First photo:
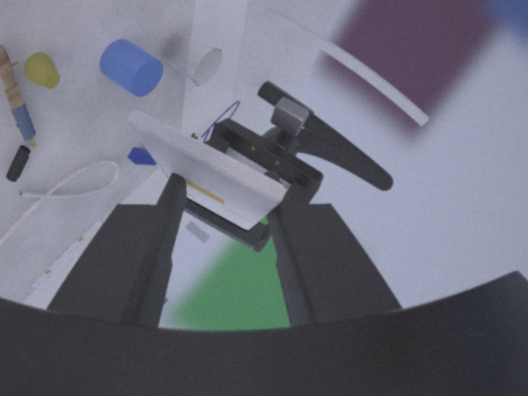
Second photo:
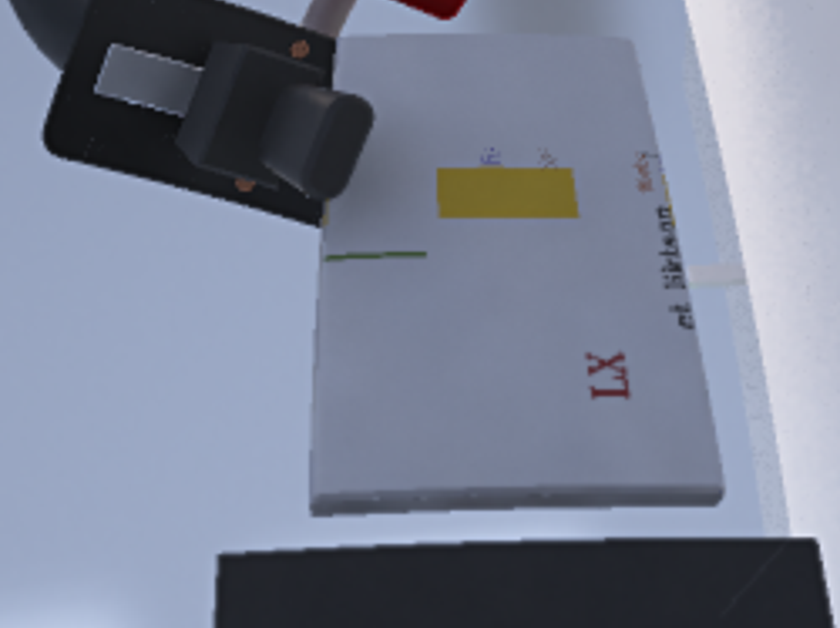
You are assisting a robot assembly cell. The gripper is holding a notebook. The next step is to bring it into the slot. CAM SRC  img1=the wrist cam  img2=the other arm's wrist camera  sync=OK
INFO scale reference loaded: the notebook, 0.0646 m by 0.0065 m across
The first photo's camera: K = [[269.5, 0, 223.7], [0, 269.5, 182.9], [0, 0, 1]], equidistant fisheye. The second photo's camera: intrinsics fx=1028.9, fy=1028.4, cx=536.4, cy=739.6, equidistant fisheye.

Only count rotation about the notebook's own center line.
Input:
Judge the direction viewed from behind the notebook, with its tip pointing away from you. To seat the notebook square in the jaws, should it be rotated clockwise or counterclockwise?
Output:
Counterclockwise

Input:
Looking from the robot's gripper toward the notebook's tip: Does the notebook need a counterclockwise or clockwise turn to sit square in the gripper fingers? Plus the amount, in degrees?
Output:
Counterclockwise, 29°

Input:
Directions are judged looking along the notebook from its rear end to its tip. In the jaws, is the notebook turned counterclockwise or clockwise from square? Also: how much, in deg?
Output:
Clockwise, 29°

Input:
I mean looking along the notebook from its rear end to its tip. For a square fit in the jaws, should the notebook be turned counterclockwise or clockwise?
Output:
Counterclockwise
